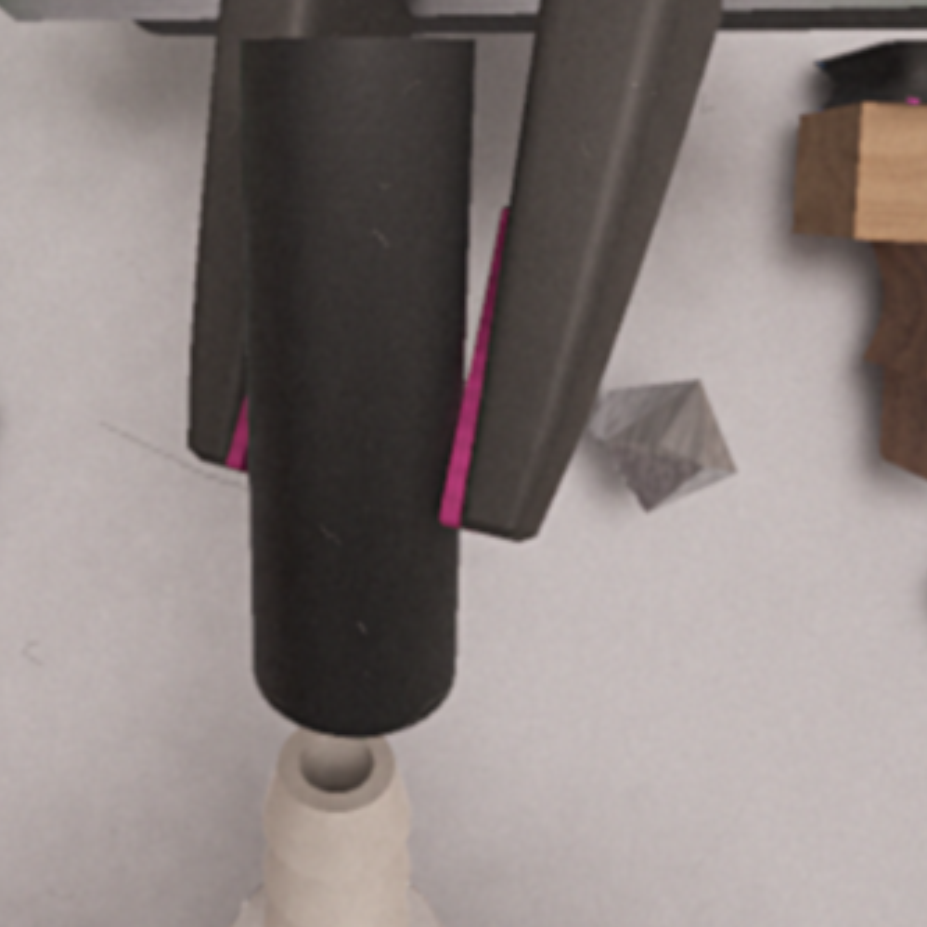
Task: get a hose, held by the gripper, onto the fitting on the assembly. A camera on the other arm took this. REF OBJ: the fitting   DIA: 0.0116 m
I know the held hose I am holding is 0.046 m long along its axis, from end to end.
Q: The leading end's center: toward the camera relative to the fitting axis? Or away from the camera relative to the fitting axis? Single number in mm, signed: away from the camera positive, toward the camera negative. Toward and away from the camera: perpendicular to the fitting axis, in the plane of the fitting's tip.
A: 0.9

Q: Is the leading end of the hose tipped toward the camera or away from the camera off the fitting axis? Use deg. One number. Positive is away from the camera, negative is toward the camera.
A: 0.0

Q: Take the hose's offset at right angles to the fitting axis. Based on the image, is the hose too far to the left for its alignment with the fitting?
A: No
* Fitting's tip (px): x=336, y=761
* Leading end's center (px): x=354, y=662
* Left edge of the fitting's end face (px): x=277, y=761
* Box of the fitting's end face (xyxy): [277, 717, 395, 812]
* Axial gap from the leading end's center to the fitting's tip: 8.0 mm
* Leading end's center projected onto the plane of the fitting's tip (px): x=353, y=753
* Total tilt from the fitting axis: 0.0°
